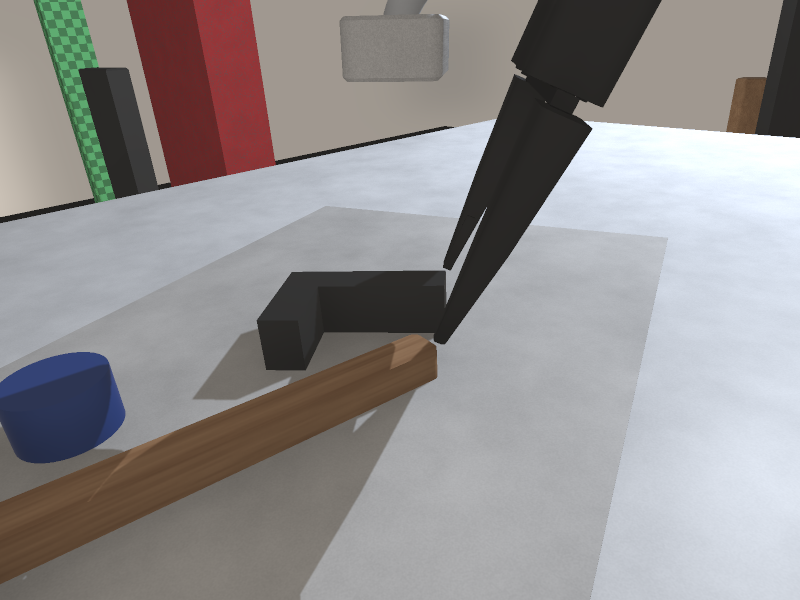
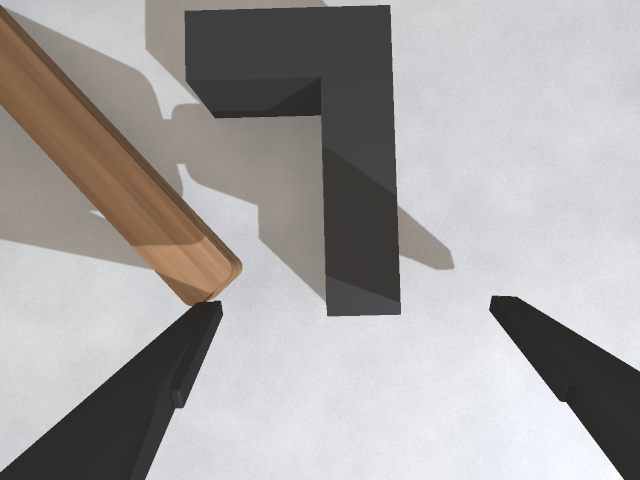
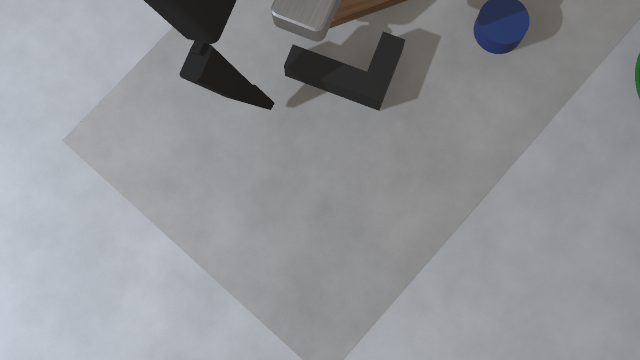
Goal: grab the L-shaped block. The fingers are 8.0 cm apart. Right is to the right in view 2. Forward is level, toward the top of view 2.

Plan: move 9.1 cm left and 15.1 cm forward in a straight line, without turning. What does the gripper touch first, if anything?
The hammer
